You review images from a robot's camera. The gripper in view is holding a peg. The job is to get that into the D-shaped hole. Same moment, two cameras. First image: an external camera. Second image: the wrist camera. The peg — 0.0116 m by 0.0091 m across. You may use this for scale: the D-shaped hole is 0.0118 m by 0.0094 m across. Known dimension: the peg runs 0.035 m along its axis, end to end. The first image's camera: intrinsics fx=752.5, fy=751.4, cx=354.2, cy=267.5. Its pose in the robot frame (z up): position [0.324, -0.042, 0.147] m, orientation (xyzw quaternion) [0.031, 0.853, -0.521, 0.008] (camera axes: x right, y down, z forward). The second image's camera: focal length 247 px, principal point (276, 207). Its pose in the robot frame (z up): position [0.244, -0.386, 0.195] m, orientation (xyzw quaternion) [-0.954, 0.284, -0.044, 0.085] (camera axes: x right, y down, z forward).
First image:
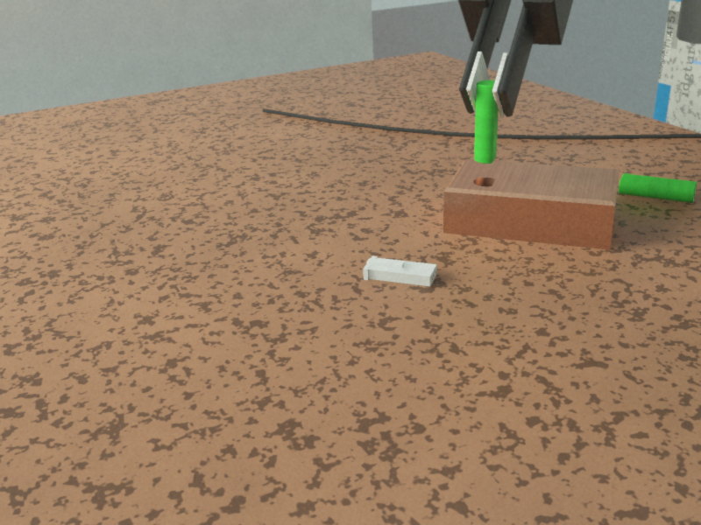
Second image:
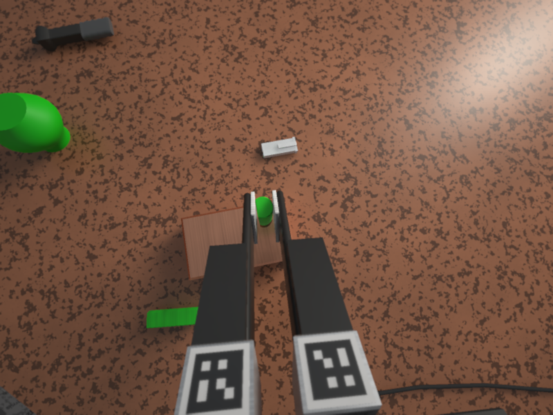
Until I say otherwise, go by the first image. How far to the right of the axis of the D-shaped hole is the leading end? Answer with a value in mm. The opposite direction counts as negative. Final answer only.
-0.1

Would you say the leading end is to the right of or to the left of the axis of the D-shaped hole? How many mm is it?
Left, 0.1 mm

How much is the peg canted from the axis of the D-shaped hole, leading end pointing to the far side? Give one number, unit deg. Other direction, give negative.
0

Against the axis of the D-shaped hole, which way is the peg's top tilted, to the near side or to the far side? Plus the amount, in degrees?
0 deg

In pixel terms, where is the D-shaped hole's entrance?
(486, 182)

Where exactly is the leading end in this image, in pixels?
(487, 159)

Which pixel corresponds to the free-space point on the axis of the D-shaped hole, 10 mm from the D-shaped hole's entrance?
(487, 161)

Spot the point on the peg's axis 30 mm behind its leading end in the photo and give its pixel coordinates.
(489, 93)

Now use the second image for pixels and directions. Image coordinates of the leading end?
(263, 216)

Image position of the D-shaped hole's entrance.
(263, 219)

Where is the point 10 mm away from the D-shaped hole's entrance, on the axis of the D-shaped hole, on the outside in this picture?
(263, 217)

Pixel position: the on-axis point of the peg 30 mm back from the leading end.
(262, 208)

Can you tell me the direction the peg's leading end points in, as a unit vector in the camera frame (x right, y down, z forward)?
[-0.04, 0.18, 0.98]

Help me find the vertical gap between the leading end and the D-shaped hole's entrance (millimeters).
10.7 mm

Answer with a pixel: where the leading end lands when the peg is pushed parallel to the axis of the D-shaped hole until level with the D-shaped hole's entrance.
(263, 219)

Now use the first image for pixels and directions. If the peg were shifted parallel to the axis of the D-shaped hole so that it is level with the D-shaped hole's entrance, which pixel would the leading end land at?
(486, 182)
